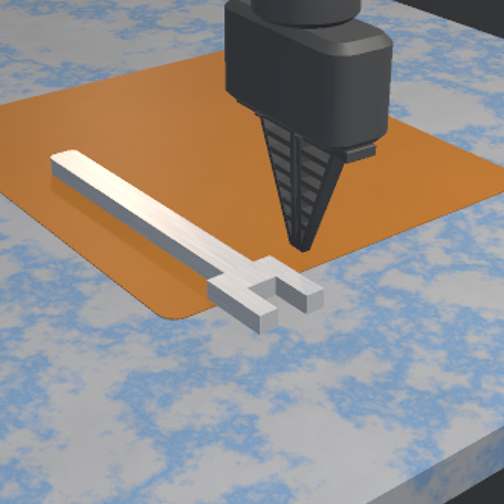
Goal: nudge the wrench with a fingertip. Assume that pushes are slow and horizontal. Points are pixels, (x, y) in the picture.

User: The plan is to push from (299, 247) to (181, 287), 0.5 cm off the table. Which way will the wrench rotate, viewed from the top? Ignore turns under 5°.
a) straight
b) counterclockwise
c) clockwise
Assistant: c
